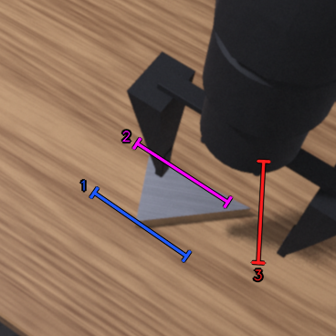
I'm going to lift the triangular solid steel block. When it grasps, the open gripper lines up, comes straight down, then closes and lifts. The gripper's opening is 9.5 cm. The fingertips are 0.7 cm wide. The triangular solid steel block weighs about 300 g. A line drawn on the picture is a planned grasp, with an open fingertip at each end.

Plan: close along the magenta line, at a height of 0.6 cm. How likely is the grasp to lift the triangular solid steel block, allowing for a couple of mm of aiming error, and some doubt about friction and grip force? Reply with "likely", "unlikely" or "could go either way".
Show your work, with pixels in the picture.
Open fingertips: (137, 143) and (227, 202)
Way in: a finger hits the triangular solid steel block at (227, 202).
Answer: unlikely
